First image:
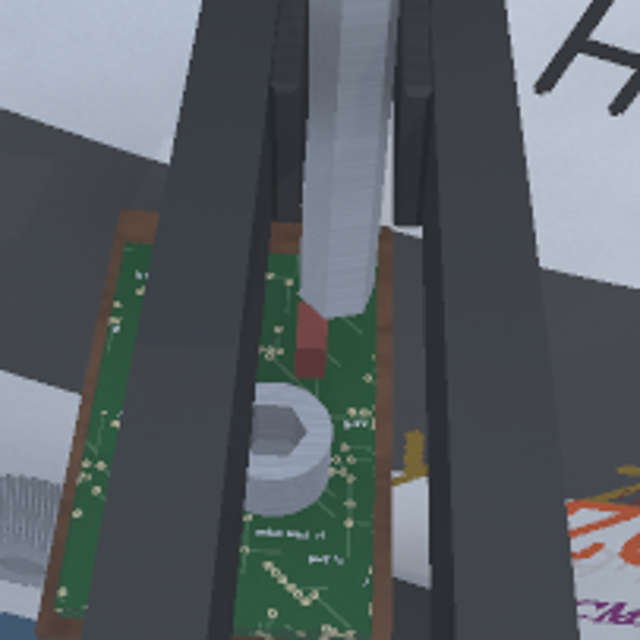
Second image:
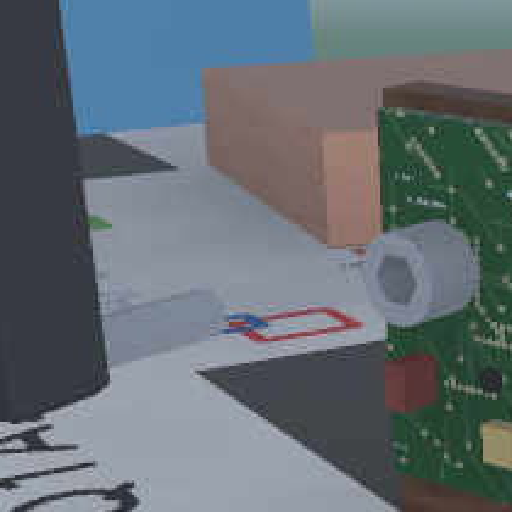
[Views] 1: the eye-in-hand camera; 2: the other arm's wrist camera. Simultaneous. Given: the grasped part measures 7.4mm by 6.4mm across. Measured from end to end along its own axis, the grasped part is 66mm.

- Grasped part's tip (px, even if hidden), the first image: [337, 293]
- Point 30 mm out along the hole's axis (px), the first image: [272, 283]
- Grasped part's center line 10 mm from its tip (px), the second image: [152, 328]
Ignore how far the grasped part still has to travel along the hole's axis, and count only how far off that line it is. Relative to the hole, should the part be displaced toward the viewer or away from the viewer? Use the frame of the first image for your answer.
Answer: Away from the viewer
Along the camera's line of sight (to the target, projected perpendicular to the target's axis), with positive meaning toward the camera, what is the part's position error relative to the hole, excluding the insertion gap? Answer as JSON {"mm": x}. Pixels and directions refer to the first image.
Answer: {"mm": 1}
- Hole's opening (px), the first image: [272, 429]
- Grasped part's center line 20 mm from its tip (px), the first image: [345, 161]
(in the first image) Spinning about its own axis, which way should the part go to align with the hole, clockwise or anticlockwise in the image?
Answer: It should go clockwise.
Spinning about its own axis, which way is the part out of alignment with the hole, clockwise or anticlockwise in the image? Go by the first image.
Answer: It's out anticlockwise.
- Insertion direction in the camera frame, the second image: [0.59, -0.28, 0.76]
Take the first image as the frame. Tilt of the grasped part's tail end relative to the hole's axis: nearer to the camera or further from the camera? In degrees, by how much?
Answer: 0°
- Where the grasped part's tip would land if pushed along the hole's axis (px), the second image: [364, 268]
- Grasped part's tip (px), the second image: [210, 312]
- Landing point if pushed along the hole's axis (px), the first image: [327, 437]
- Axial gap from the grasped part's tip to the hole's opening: 3.0 cm
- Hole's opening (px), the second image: [396, 280]
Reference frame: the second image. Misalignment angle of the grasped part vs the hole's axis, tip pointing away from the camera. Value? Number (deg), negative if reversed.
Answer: 0
